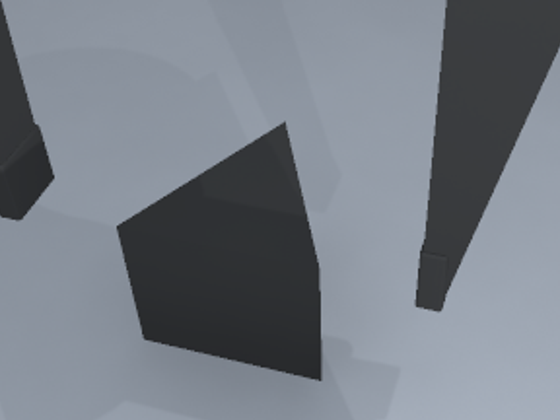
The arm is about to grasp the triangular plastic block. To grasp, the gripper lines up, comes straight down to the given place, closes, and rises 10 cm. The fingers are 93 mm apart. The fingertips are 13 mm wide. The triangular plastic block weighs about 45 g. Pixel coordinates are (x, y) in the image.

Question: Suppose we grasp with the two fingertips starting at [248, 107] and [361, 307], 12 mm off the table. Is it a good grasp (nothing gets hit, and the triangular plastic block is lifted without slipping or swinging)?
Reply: No.
